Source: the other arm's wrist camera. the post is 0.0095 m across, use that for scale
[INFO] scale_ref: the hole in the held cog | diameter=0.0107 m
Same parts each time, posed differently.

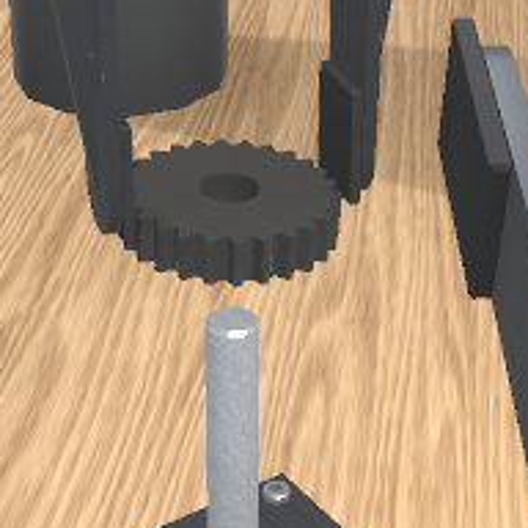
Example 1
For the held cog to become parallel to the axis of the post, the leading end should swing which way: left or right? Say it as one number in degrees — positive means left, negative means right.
-3
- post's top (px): [232, 318]
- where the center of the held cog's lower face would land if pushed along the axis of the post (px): [228, 313]

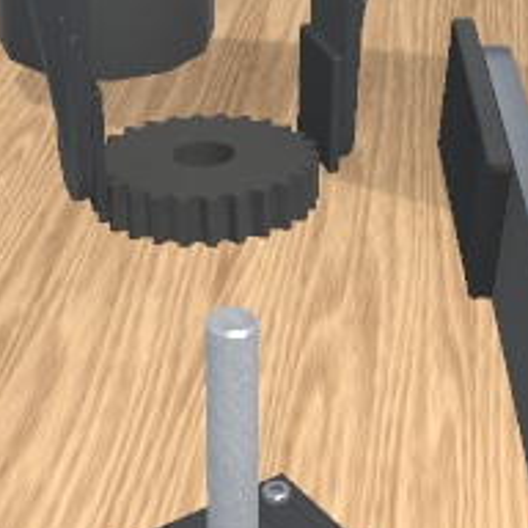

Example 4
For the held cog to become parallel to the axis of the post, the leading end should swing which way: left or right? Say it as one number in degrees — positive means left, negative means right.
+2
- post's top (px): [232, 318]
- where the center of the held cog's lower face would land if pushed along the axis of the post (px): [206, 325]
